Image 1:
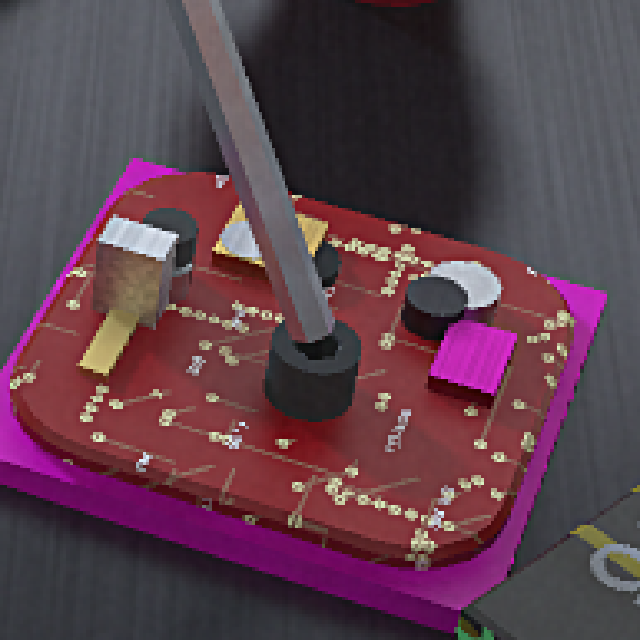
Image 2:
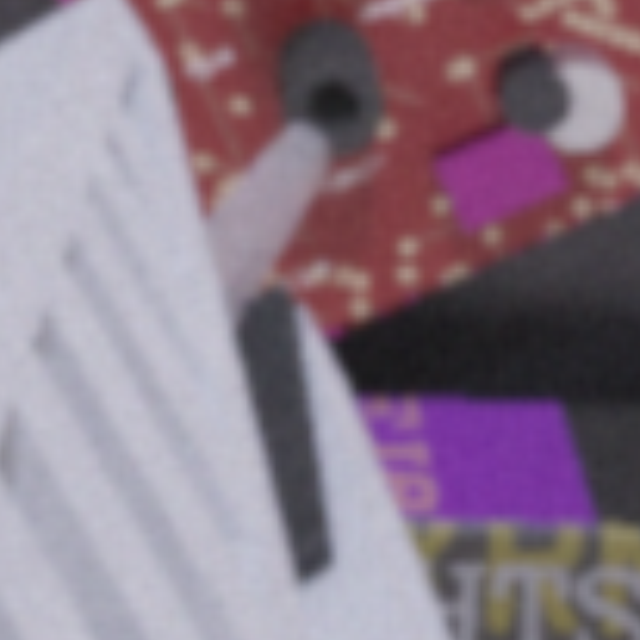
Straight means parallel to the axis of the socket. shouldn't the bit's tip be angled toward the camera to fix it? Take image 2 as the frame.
yes
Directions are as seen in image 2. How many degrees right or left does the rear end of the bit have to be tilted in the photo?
5° right.
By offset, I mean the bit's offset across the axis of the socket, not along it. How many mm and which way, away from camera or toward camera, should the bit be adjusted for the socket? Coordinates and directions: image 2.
0.9 mm toward the camera.
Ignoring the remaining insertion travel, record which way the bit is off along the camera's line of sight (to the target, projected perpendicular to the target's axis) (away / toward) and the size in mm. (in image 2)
Away, 0.9 mm
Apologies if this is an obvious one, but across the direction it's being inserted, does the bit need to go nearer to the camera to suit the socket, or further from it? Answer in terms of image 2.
nearer
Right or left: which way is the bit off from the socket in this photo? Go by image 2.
It's off to the left.
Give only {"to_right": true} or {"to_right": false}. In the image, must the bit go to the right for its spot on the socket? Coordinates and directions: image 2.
{"to_right": true}
